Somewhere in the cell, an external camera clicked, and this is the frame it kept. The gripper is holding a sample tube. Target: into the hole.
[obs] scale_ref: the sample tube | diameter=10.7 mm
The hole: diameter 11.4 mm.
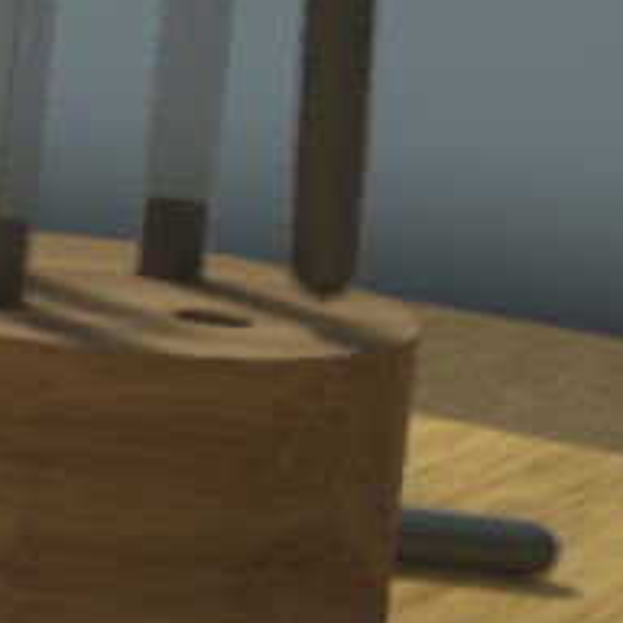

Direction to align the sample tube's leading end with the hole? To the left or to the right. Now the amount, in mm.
14.2 mm left

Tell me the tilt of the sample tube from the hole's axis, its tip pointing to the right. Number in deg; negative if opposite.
+3
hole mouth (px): (214, 318)
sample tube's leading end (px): (322, 301)
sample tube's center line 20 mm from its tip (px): (330, 156)
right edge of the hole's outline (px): (256, 323)
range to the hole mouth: 44.0 cm
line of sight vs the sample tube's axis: 80°
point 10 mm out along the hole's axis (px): (221, 246)
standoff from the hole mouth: 3.8 mm
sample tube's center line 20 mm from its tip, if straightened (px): (337, 156)
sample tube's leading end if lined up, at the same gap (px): (217, 290)
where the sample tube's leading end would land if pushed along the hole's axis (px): (319, 329)
